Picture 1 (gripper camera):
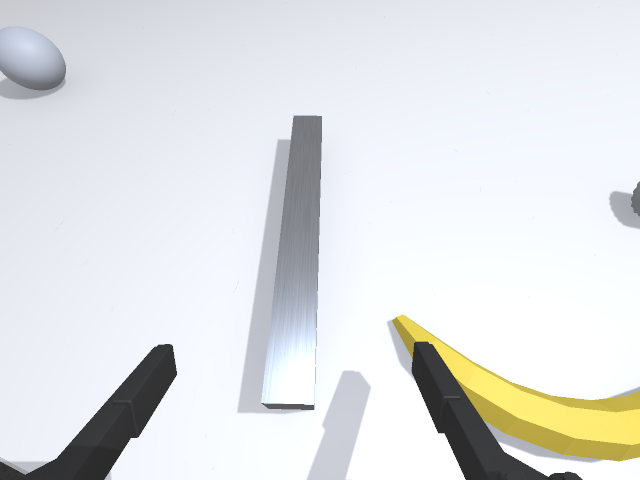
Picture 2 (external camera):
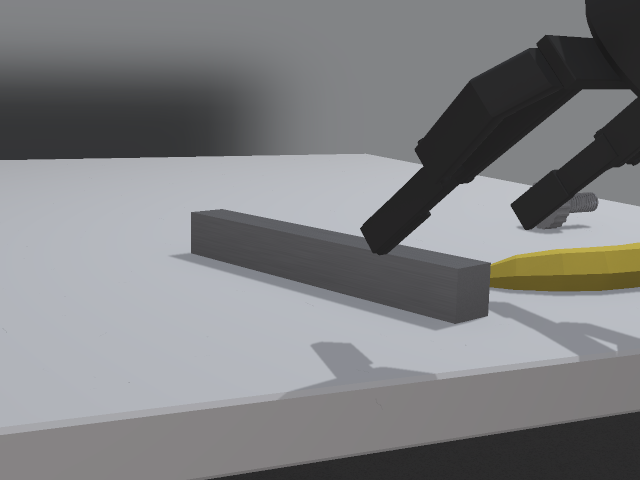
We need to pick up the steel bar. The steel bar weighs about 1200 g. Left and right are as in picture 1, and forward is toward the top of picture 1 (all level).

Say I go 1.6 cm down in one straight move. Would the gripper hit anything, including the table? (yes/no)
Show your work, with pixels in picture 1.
Path of the gripper's tip: (294, 358) to (296, 365)
Height above the table: 4.4 cm to 2.8 cm
Nothing is in the way.
Answer: no
